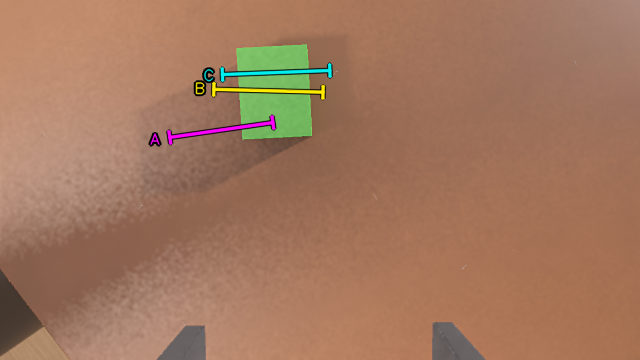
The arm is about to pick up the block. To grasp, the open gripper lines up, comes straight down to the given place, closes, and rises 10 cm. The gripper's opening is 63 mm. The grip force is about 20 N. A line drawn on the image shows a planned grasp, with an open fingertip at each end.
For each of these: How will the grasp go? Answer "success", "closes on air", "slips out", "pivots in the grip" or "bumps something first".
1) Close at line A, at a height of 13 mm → bumps something first
